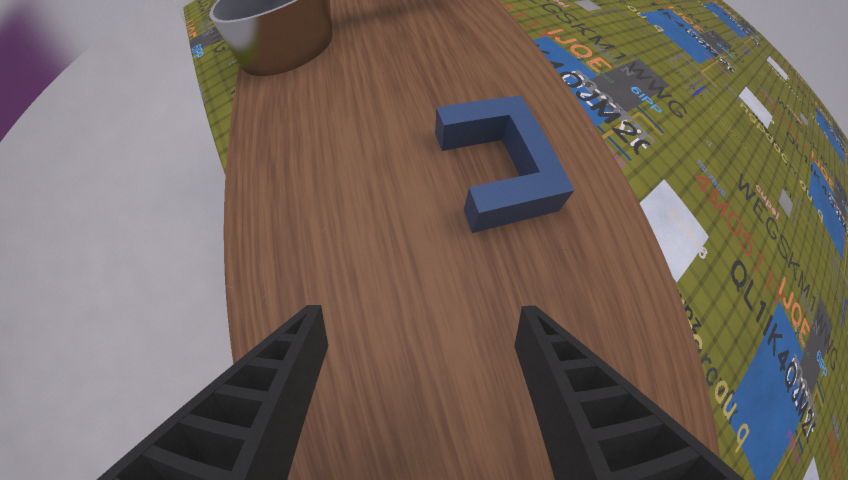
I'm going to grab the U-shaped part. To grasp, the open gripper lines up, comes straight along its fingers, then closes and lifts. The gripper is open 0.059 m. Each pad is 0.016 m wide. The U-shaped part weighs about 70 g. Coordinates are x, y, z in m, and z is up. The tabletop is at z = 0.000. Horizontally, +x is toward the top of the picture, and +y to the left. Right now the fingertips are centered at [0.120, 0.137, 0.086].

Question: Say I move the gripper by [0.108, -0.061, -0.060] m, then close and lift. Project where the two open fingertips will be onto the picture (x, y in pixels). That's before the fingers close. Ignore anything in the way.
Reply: [474, 155] and [565, 160]

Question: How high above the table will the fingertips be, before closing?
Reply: 0.026 m

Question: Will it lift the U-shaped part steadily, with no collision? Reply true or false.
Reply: true

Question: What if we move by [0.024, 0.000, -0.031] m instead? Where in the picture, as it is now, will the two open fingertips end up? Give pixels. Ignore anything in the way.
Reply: [348, 278] and [492, 278]
